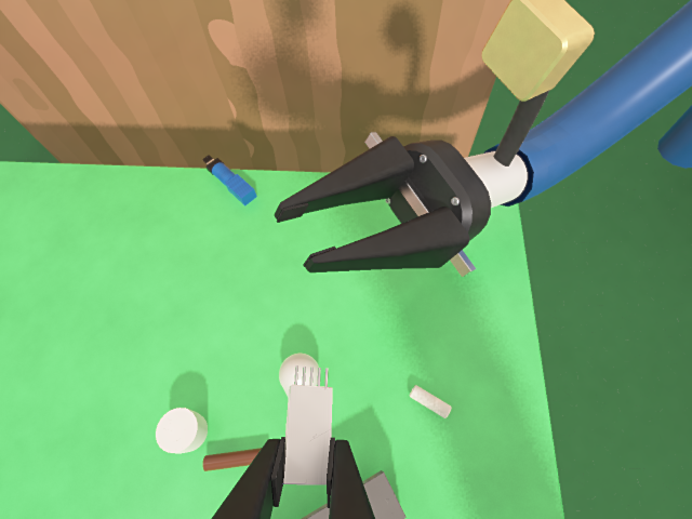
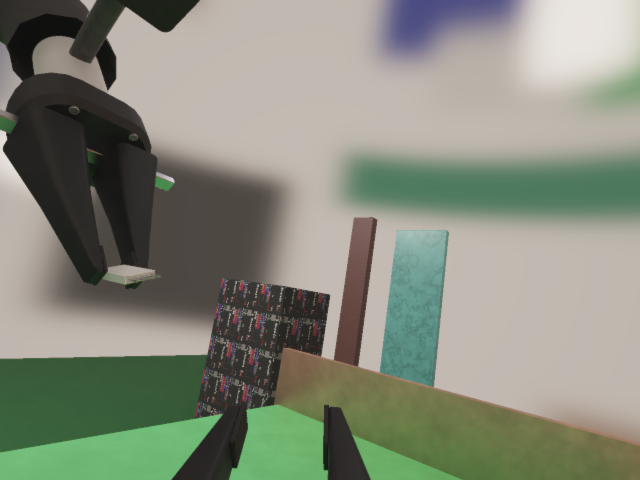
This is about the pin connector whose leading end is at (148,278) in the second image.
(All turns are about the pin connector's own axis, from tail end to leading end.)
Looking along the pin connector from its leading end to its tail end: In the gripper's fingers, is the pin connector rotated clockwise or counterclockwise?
counterclockwise
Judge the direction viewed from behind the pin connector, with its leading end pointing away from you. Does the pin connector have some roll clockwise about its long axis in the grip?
yes
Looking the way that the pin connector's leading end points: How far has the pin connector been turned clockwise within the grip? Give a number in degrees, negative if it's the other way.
20
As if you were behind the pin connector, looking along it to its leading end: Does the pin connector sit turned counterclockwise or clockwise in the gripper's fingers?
clockwise
